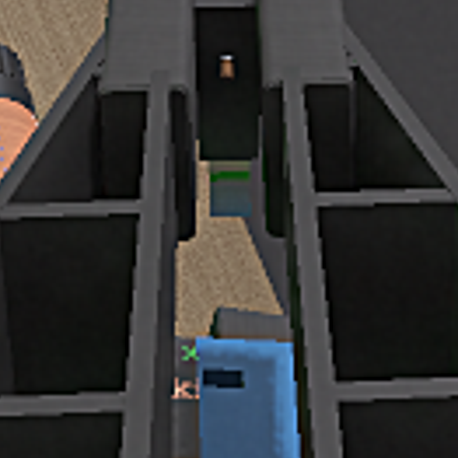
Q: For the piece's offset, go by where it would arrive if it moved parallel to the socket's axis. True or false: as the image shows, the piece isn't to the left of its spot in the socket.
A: False

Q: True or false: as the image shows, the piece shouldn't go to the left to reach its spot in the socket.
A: True

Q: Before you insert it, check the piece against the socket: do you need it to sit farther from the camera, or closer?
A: Farther

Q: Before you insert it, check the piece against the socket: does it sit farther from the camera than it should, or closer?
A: Closer

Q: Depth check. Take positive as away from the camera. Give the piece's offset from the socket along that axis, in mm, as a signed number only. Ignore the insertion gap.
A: -1.2

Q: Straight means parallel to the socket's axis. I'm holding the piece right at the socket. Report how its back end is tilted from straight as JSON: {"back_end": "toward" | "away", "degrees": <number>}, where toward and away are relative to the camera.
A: {"back_end": "toward", "degrees": 4}

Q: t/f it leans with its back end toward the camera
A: true

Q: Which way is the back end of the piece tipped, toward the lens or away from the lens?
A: Toward the lens

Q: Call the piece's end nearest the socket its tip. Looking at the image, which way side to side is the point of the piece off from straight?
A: Right

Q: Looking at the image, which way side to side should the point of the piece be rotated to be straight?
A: Left
